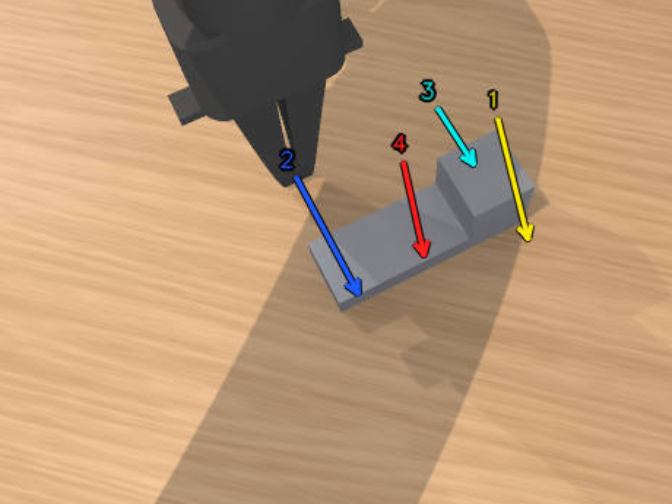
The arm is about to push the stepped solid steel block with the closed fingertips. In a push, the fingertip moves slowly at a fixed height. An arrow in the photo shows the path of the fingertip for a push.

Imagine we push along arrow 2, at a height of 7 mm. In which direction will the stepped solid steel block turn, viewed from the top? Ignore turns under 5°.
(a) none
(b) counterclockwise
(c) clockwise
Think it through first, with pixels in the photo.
The push goes from (296, 177) to (358, 293).
In the photo, it goes mostly down.
The center of mass is at (441, 215). Projected to the push's height, it's at (440, 222).
The push's line passes left of the center of mass.
Pushing down, left of the center of mass, turns it counterclockwise.
Answer: b
